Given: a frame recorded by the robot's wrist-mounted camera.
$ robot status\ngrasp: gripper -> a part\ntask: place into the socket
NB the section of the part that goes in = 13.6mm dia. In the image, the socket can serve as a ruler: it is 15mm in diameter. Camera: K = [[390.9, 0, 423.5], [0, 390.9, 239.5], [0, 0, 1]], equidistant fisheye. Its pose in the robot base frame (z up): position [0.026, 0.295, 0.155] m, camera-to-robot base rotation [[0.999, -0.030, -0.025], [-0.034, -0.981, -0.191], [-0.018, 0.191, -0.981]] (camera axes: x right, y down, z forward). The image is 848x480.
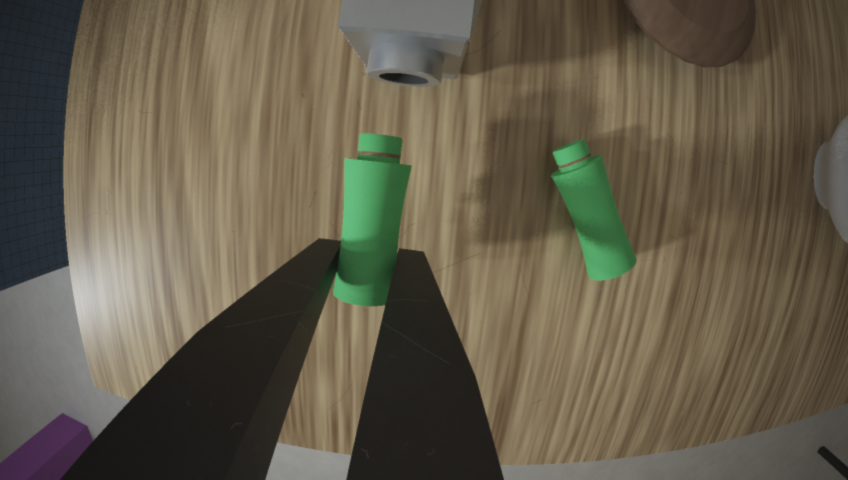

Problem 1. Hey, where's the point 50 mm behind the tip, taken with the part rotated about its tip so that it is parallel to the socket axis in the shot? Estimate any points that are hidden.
(365, 288)
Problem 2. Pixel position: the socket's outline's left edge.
(380, 76)
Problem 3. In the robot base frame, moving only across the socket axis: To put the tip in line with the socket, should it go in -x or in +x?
+x
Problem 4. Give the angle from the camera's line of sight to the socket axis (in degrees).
78 deg
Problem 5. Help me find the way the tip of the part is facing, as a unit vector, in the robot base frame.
[0.16, 0.99, 0.00]
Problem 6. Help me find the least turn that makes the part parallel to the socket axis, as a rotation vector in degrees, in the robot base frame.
[0, 0, 0]
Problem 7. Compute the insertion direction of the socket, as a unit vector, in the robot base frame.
[0.16, 0.99, 0.00]
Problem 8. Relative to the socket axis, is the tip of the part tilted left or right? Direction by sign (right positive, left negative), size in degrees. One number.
0
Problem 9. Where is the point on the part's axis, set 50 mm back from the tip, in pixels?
(365, 288)
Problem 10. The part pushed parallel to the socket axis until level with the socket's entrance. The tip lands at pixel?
(389, 77)
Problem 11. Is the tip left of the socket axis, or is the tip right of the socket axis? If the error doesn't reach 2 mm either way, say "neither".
left
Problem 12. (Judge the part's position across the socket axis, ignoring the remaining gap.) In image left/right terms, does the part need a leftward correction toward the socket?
No
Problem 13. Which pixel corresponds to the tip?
(381, 135)
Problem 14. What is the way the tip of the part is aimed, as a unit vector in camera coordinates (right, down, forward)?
[0.12, -0.97, -0.19]
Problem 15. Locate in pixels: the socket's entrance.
(403, 78)
